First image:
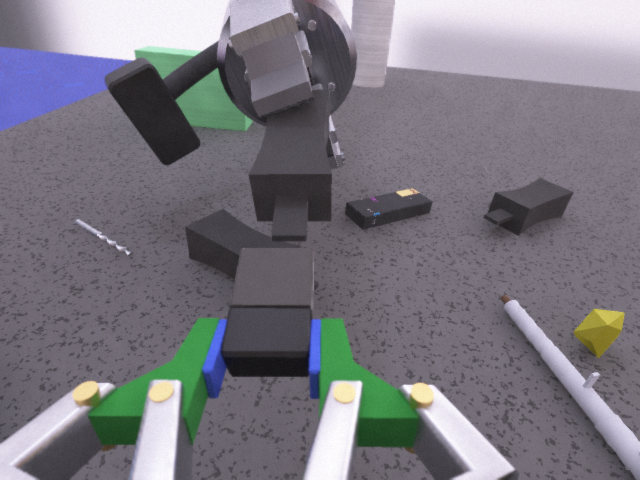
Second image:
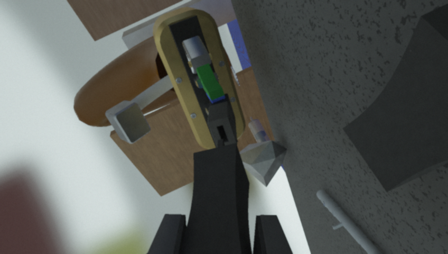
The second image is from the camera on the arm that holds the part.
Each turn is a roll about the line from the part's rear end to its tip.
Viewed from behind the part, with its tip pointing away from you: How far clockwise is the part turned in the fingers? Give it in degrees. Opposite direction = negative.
-17

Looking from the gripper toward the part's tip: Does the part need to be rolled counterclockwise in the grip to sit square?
no
